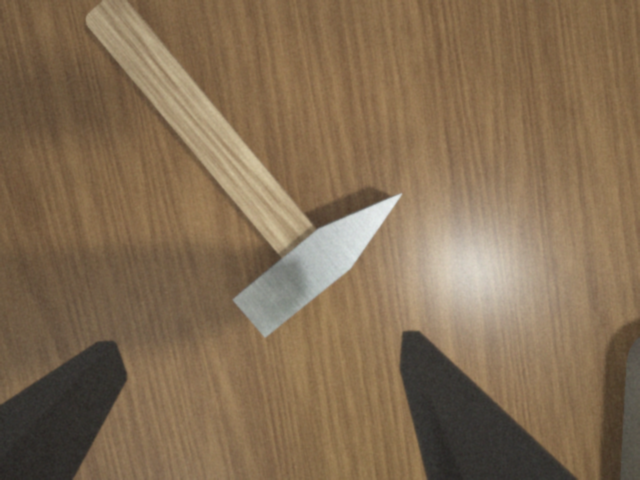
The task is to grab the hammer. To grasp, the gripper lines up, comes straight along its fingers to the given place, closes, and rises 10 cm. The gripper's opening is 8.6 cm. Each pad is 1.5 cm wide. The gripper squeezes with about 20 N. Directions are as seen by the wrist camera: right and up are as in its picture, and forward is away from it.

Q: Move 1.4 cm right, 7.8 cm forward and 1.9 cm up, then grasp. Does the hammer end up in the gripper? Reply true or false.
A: true

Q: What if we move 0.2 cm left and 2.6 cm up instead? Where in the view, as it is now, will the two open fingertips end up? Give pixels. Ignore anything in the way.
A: [116, 274] and [395, 264]

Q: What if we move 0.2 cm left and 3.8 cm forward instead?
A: [170, 327] and [375, 320]

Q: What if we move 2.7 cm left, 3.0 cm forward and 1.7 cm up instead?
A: [97, 290] and [314, 282]

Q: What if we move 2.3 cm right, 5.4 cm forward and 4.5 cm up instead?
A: [237, 221] and [423, 215]

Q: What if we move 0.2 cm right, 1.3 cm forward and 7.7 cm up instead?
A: [149, 122] and [398, 112]

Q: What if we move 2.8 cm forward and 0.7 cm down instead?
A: [162, 352] and [384, 344]
